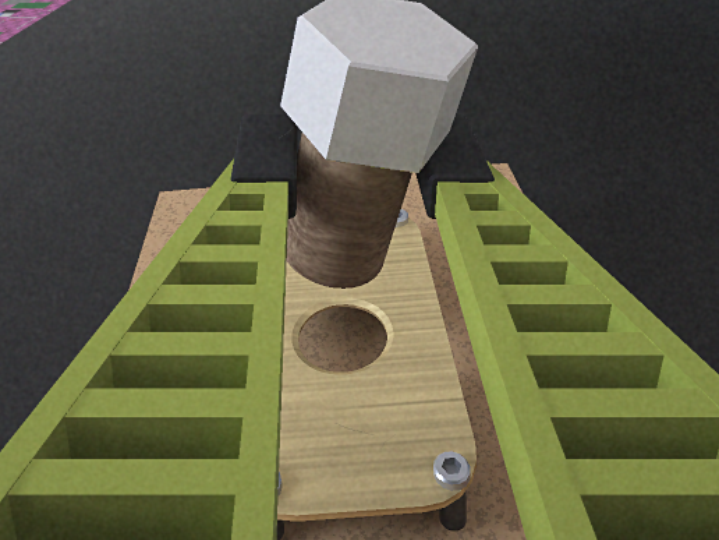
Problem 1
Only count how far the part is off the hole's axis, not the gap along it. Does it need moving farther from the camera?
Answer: Yes.
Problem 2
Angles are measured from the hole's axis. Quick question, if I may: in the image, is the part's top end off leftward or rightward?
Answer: It is off 15° rightward.
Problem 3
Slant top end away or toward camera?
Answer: away
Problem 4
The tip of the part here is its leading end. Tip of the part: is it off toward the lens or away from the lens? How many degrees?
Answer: Away from the lens, 7°
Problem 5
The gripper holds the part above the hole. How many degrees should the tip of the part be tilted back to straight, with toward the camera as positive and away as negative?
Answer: +7°
